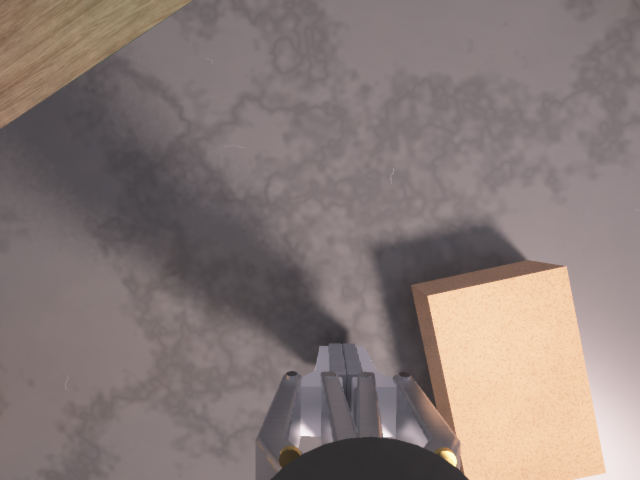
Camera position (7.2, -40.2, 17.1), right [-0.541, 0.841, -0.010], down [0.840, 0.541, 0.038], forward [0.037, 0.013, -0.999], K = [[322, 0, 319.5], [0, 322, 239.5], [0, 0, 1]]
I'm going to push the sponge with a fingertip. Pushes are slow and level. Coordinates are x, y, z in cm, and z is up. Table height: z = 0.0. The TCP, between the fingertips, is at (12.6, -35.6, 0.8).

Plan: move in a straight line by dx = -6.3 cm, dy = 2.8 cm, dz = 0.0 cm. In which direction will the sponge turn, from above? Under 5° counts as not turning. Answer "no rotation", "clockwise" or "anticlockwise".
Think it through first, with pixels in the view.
The push goes from (341, 364) to (456, 290).
In the view, it goes mostly right.
The center of mass is at (500, 371). Projected to the push's height, it's at (495, 367).
The push's line passes above the center of mass.
Pushing right, above the center of mass, turns it clockwise.
Answer: clockwise

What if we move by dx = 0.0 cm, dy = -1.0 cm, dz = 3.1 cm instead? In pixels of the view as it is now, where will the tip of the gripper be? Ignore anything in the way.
(325, 383)
